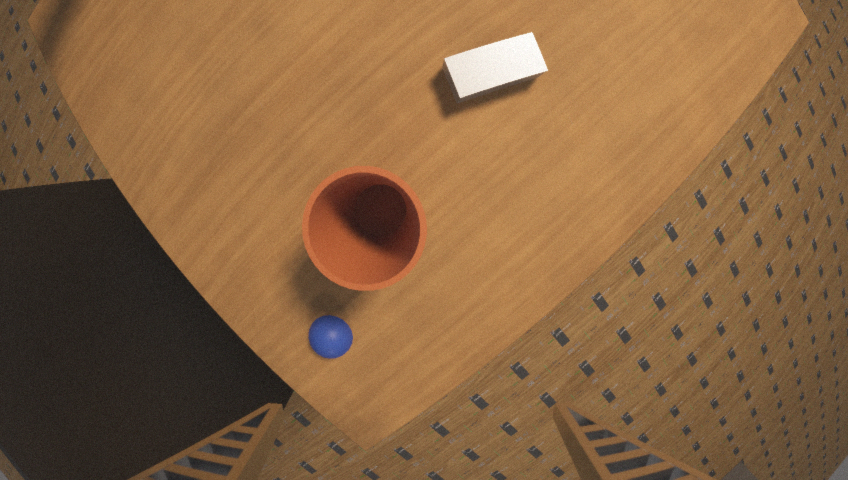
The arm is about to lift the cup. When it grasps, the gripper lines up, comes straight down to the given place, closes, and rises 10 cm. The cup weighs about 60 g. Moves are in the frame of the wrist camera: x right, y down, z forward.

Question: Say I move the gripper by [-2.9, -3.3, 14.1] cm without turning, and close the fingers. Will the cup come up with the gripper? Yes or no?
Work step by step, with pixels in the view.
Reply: Open fingertips: [313, 268] and [439, 268]
Their height above the table: 6.3 cm
Way in: clear.
The fingers overlap it by 3.8 cm from their tips.
They meet a corner or a slope.
That's too steep for friction to hold.
Answer: No
